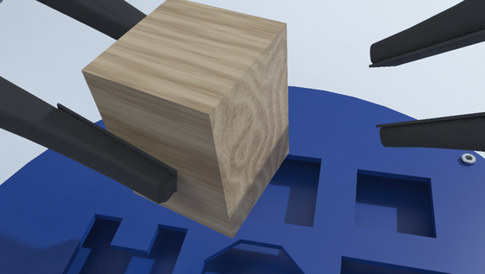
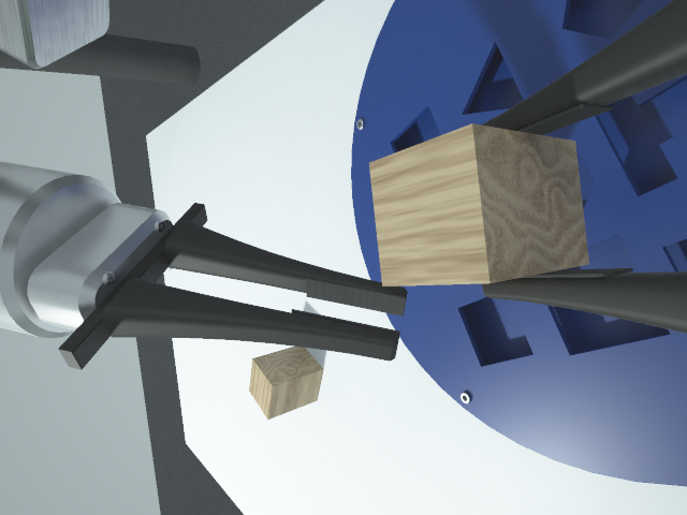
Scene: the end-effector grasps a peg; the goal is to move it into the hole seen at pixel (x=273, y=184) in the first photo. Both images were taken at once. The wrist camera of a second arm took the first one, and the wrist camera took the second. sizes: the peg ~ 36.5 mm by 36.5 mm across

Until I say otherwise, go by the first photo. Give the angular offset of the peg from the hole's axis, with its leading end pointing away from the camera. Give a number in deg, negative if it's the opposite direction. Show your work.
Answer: If it were straight, the peg would be seen about 42° from end-on
It's seen about 40° from end-on
Its rear end leans 42 - 40 = 2° closer to the camera, so its leading end points farther from the camera
Answer: 2
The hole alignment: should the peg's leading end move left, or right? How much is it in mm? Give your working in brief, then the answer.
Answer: Leading end at (213, 172), hole at (273, 184)
Gap along the axis ≈ 43.9 mm
Pushed straight in, it lands at (223, 246)
Its miss has a component of 53.4 px left
Scale that way ≈ 2.42 px/mm
Offset = 53.4 / 2.42 = 22.1 mm
Answer: Right, 22.1 mm
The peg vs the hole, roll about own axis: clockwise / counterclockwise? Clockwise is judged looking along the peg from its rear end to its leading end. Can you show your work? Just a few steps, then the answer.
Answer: Across its leading end, its midline runs from (167, 153) to (262, 192)
Matched to the hole, that would run from (160, 165) to (268, 178)
So it's rolled about 18° clockwise
Answer: Clockwise
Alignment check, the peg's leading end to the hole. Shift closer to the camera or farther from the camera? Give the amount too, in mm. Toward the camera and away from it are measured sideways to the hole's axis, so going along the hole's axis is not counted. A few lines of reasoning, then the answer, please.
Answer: The first photo: leading end at (213, 172), hole at (273, 184)
The second photo: leading end at (524, 212), hole at (593, 298)
Let g be the gap along the axis, d the offset away from the first photo's camera, and s the offset to the right in the first photo
s ≈ -22.1 mm
In the first photo it looks 3.9 mm out along the axis: 0.64 g + 0.76 d + 0.07 s = 3.9
In the second photo it looks -33.1 mm across the axis (down is positive): 0.99 d + 0.17 s = -33.1
Solving: g = 43.7 mm, d = -29.6 mm
Answer: Farther, 29.6 mm
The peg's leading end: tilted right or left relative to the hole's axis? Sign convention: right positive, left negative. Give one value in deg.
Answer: 2
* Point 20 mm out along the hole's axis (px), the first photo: (273, 152)
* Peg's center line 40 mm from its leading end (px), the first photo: (192, 74)
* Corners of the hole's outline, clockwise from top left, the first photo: (240, 148), (321, 158), (313, 227), (220, 213)
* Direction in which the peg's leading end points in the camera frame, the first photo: [0.09, 0.68, 0.72]
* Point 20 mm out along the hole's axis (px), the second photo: (567, 309)
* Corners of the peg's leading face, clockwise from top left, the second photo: (472, 169), (575, 140), (589, 264), (483, 270)
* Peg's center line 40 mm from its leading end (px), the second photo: (444, 214)
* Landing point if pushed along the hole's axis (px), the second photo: (587, 204)
